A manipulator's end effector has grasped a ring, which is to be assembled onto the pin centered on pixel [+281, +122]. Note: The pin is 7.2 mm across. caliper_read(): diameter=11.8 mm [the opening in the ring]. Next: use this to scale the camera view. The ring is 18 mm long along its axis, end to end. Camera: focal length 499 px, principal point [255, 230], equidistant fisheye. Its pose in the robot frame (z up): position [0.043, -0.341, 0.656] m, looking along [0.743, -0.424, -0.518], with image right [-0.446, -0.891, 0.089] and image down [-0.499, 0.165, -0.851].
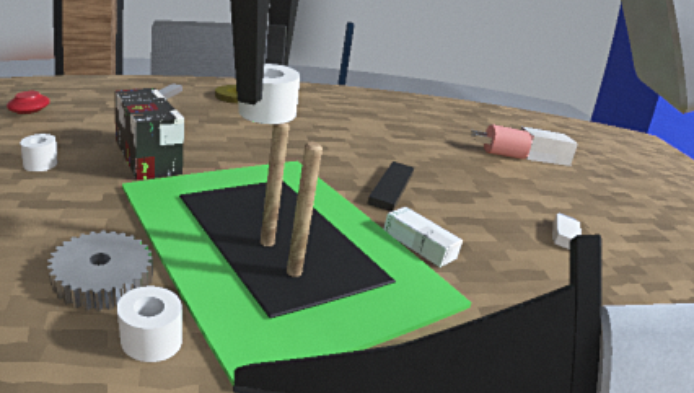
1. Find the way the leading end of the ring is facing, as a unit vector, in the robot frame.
[0.08, -0.08, -0.99]
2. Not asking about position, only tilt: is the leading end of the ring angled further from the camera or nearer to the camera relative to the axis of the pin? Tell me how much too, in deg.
Further, 6 deg
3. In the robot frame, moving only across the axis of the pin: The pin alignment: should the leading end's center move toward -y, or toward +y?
-y
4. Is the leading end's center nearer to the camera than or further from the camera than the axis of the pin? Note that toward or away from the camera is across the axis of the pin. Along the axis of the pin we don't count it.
Nearer
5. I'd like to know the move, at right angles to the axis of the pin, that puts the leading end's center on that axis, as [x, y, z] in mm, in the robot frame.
[3.0, -9.6, 0.0]
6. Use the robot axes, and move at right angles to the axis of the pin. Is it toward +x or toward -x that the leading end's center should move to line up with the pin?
+x
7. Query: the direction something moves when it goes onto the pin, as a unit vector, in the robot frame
[0.00, 0.00, -1.00]
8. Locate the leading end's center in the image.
[267, 112]
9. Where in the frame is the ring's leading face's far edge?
[268, 101]
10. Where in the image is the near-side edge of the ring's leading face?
[265, 124]
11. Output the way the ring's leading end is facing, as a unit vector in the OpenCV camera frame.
[-0.05, 0.79, 0.61]
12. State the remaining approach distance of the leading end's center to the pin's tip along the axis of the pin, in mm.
6.2 mm
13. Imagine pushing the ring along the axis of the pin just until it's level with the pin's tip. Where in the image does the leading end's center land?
[265, 125]
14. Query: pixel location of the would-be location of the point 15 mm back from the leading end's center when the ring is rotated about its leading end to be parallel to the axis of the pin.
[270, 78]
